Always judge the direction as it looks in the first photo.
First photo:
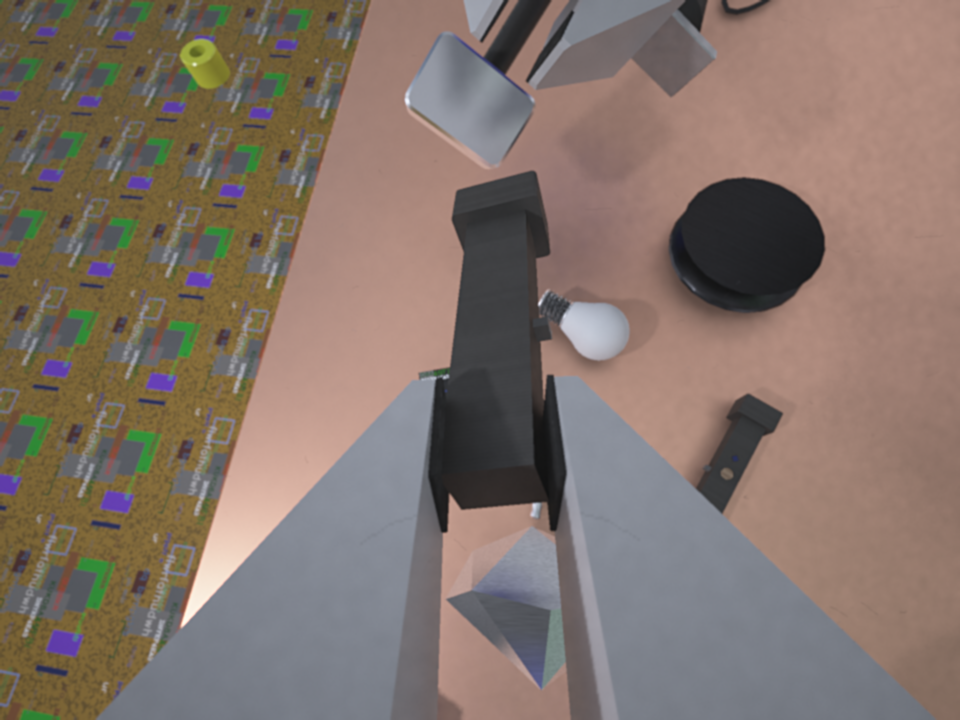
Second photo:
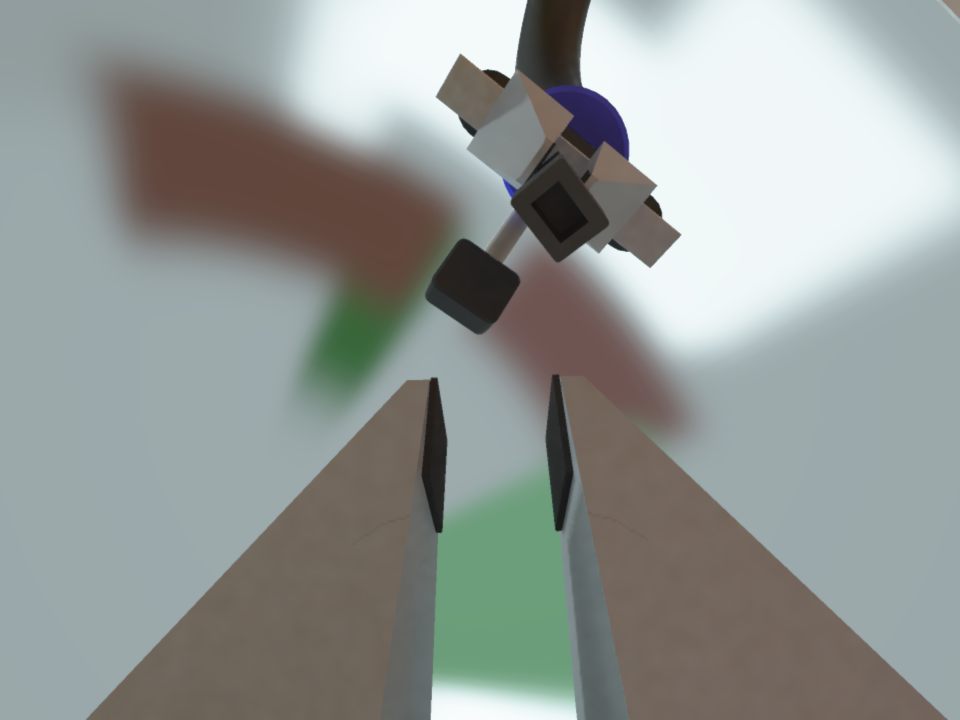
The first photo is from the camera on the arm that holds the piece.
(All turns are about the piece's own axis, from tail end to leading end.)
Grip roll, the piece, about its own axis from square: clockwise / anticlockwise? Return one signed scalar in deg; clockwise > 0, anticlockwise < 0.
-14

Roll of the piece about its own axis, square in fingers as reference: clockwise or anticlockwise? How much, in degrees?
14° anticlockwise
